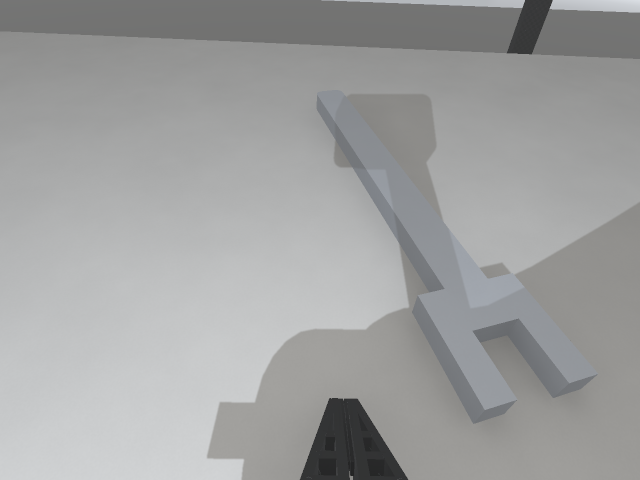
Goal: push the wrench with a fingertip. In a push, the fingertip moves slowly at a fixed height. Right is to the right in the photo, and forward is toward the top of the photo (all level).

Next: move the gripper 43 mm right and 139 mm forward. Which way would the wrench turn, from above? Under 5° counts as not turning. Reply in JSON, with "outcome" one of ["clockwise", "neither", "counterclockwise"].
{"outcome": "neither"}
